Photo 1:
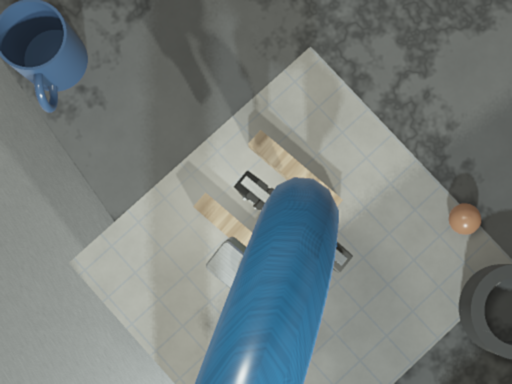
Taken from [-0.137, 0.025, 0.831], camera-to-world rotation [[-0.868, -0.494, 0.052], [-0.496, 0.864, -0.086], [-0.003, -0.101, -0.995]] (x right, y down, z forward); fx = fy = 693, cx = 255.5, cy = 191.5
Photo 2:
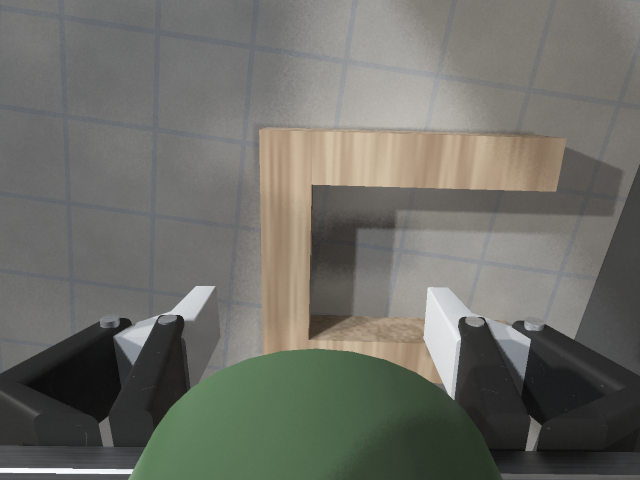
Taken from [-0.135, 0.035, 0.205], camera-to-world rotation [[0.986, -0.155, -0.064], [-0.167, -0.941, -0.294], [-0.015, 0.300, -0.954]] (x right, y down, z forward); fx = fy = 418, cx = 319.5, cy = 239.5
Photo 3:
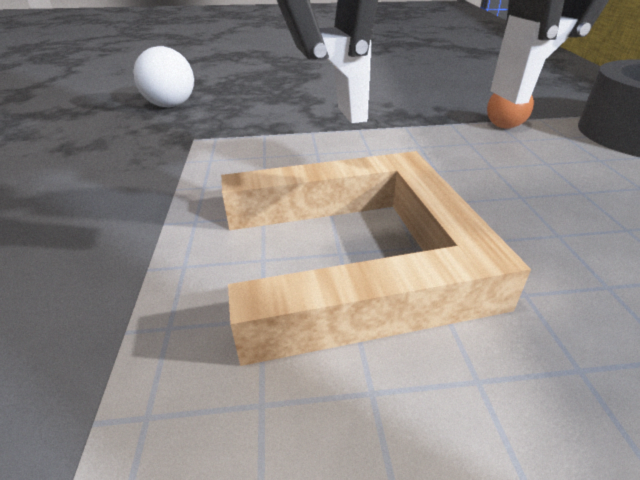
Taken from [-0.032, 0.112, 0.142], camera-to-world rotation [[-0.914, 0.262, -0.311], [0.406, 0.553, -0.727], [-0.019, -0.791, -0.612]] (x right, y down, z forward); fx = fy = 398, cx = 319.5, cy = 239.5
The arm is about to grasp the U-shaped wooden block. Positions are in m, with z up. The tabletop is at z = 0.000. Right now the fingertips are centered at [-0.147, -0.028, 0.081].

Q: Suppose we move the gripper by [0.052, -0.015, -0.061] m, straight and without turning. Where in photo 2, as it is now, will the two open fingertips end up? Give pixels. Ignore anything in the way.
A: [364, 264] and [509, 264]

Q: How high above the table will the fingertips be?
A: 0.020 m

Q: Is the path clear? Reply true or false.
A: true
